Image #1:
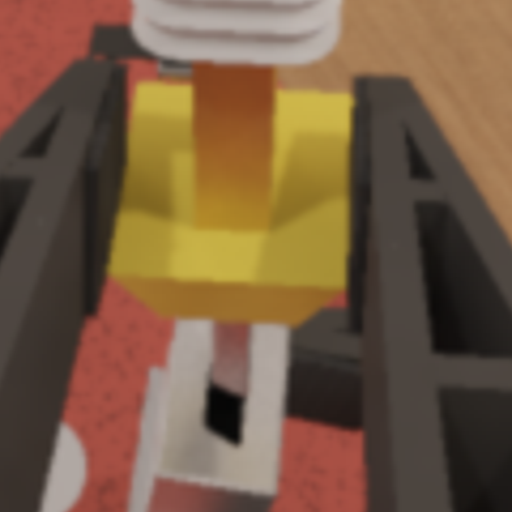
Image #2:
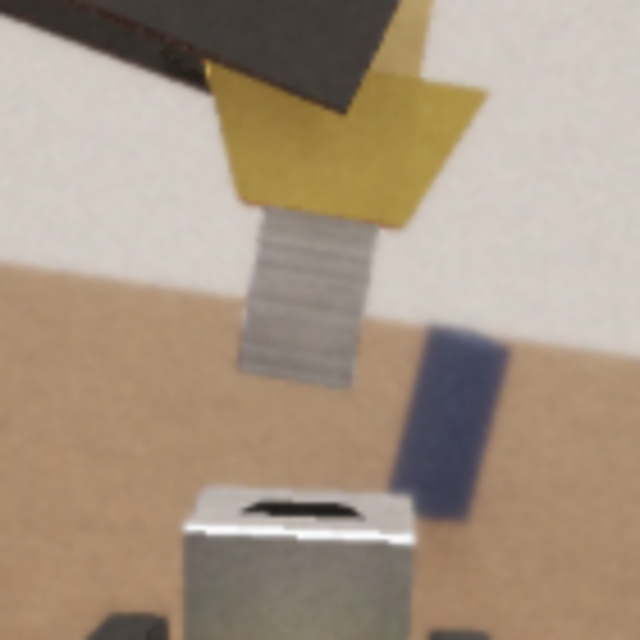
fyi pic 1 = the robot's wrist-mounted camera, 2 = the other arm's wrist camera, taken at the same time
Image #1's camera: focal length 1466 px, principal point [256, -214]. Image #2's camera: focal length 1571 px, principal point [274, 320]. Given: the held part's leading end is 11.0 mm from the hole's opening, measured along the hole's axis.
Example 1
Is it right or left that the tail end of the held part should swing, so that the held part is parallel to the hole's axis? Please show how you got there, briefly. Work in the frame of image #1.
Tip at [233, 353]
30 mm back along its center line: [236, 142]
If it were straight, that would be at [281, 183]
The difference has a component of 55.3 px left
At about 11.25 px/mm, that's 55.3 / 11.25 = 4.9 mm
Its tail end leans asin(4.9 / 30) = 9° that way, so its tip points right
Answer: right
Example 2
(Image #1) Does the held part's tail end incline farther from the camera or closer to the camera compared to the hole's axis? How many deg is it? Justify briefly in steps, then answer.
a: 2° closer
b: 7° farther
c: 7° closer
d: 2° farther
If it were straight, the held part would be seen about 29° from end-on
It's seen about 36° from end-on
Its tail end leans 36 - 29 = 7° farther from the camera, so its tip points closer to the camera
Answer: b
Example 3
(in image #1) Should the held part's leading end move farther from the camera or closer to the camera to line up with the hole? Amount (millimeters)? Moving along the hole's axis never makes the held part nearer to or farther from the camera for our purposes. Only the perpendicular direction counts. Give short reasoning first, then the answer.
Image #1: tip at [233, 353], hole at [226, 395]
Image #2: tip at [293, 380], hole at [302, 509]
Let g be the gap along the axis, d the offset away from image #1's camera, and s the offset to the right in image #1
s ≈ -0.5 mm
In image #1 it looks 4.0 mm out along the axis: 0.47 g + 0.89 d = 4.0
In image #2 it looks 10.8 mm out along the axis: 0.96 g - 0.06 d - 0.27 s = 10.8
Solving: g = 11.0 mm, d = -1.3 mm
Answer: farther, 1.3 mm
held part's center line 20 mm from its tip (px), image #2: [332, 147]
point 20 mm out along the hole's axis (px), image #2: [310, 277]
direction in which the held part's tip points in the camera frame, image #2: [-0.17, 0.99, 0.03]
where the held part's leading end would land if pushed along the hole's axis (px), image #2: [289, 506]
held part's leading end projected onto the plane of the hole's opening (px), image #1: [218, 405]
